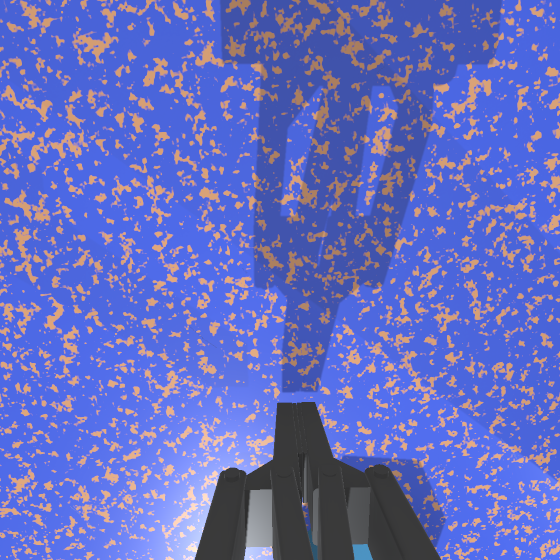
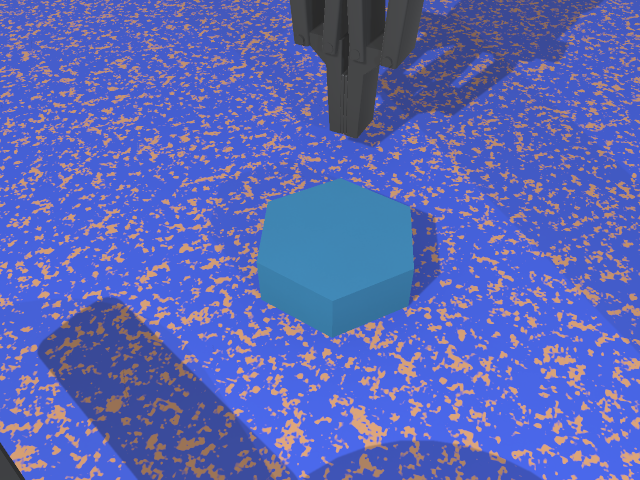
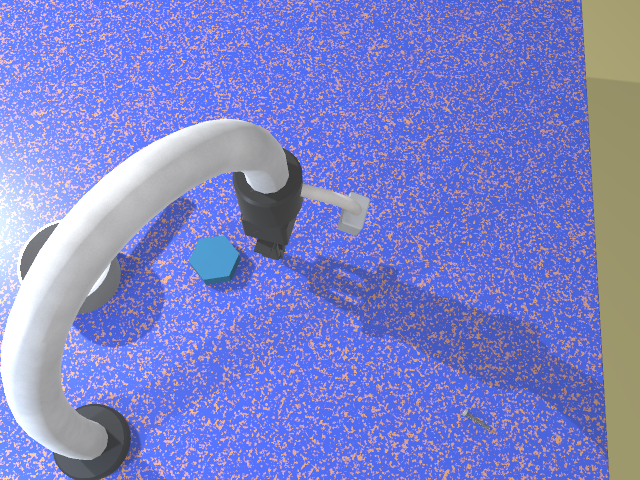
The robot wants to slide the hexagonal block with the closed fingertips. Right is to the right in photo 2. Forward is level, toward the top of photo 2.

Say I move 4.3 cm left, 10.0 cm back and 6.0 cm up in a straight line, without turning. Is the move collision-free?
Yes
